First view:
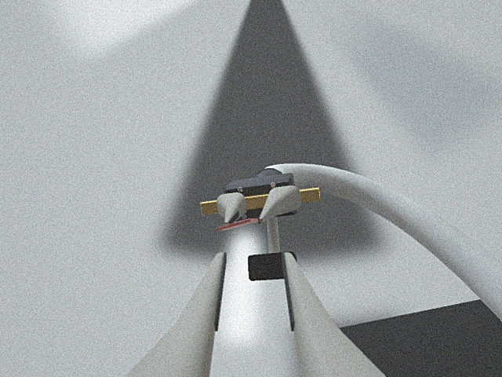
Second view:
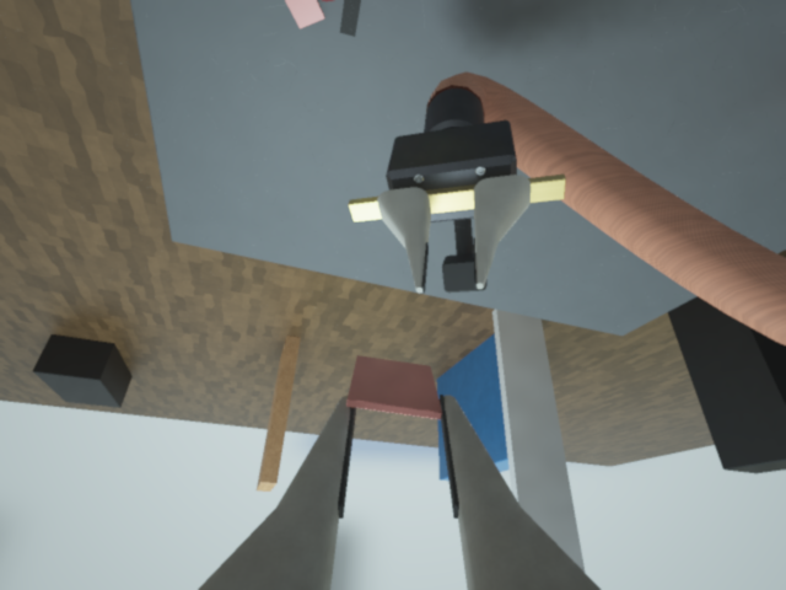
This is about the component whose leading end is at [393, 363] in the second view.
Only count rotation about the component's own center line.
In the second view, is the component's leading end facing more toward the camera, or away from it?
Away

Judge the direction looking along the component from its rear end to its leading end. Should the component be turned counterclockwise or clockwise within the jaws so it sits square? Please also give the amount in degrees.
Counterclockwise, 9.2°

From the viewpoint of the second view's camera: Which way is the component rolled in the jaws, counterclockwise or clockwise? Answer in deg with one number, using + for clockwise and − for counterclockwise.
9.2

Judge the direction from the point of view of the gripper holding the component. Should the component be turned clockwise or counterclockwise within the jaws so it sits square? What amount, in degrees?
Counterclockwise, 9.2°

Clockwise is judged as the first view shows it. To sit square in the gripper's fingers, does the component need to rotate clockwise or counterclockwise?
Clockwise
